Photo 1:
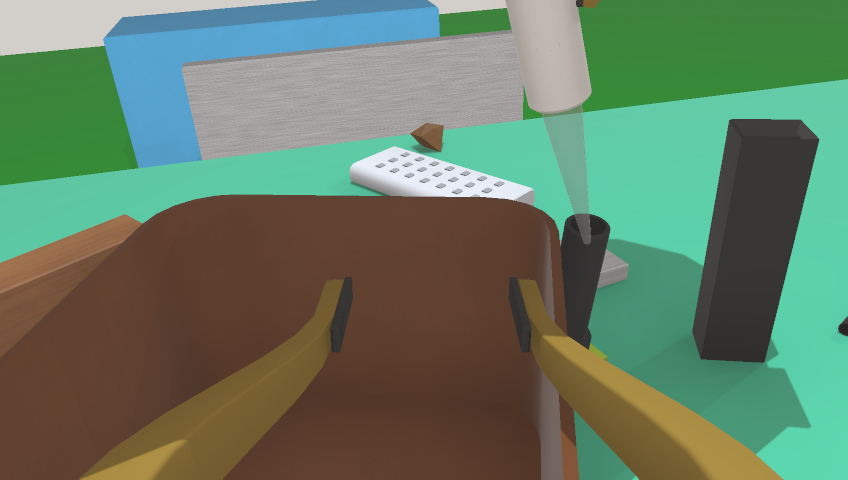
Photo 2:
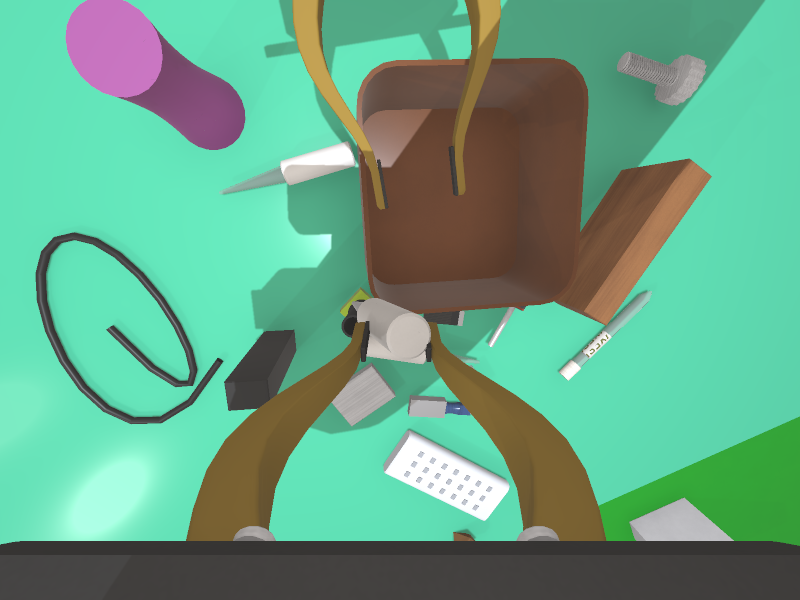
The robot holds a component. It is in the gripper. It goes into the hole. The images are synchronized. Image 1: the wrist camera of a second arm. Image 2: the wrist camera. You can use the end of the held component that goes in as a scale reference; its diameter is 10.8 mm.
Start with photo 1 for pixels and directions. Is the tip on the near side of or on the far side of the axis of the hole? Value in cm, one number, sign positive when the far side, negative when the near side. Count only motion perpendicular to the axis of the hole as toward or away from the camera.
-1.4
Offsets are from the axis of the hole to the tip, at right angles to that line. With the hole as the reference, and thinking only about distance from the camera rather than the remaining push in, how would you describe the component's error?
Closer to the camera than the target
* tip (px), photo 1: (587, 242)
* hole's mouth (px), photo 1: (587, 224)
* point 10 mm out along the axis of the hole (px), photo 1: (593, 197)
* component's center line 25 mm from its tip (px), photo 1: (573, 168)
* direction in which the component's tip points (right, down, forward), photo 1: [0.28, 0.81, 0.52]
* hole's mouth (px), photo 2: (353, 326)
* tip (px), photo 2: (353, 303)
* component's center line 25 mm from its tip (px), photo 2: (363, 309)
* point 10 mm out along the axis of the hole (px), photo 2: (351, 330)
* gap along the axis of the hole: 0.3 cm
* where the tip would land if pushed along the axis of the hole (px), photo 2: (354, 302)
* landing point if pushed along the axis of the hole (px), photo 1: (585, 251)
